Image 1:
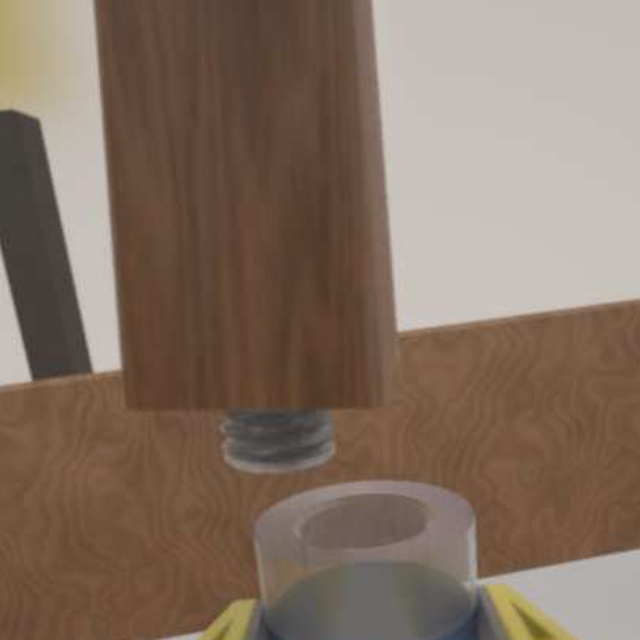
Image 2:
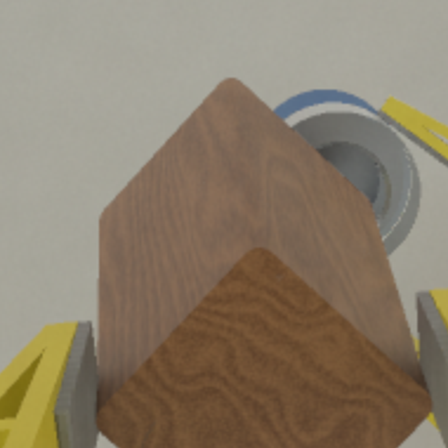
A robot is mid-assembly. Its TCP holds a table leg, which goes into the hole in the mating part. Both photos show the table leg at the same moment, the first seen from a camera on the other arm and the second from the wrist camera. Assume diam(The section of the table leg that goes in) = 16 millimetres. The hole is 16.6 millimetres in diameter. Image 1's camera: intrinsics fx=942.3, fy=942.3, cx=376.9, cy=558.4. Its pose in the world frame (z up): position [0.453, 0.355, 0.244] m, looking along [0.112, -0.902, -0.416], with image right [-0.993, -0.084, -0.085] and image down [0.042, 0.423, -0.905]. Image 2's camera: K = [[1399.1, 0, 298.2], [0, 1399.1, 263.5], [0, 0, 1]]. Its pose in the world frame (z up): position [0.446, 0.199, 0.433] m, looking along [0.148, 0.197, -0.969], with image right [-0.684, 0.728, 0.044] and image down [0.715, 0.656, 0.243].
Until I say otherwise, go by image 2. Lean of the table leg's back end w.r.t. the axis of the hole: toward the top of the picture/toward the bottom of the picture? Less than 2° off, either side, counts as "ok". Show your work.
Tip at [235, 204]
50 mm back along its center line: [243, 261]
If it were straight, that would be at [238, 277]
The difference has a component of 16.2 px toward the top of the picture
At about 7.31 px/mm, that's 16.2 / 7.31 = 2.2 mm
Its back end leans asin(2.2 / 50) = 3° that way, so its tip points toward the bottom of the picture
Answer: Up
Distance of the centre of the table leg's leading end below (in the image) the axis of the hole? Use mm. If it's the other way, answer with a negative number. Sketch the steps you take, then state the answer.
Tip at [235, 204], hole at [338, 194]
Gap along the axis ≈ 4.9 mm
Pushed straight in, it lands at [234, 199]
Its miss has a component of 3.9 px toward the bottom of the picture
Scale that way ≈ 5.74 px/mm
Offset = 3.9 / 5.74 = 0.7 mm
Answer: 0.7
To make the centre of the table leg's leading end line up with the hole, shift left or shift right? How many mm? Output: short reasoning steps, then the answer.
Tip at [235, 204], hole at [338, 194]
Gap along the axis ≈ 4.9 mm
Pushed straight in, it lands at [234, 199]
Its miss has a component of 103.4 px left
Scale that way ≈ 5.83 px/mm
Offset = 103.4 / 5.83 = 17.7 mm
Answer: 17.7 mm right
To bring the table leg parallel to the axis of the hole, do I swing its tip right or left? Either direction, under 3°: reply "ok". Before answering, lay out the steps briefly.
Tip at [235, 204]
50 mm back along its center line: [243, 261]
If it were straight, that would be at [238, 277]
The difference has a component of 4.6 px right
At about 7.53 px/mm, that's 4.6 / 7.53 = 0.6 mm
Its back end leans asin(0.6 / 50) = 1° that way, so its tip points left
Answer: ok
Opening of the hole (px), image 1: [363, 519]
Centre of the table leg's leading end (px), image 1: [279, 456]
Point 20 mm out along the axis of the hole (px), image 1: [350, 365]
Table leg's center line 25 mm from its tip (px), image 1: [265, 270]
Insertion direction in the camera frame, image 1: [0.07, 0.90, 0.42]
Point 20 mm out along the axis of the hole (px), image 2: [348, 217]
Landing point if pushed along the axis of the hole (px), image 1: [283, 488]
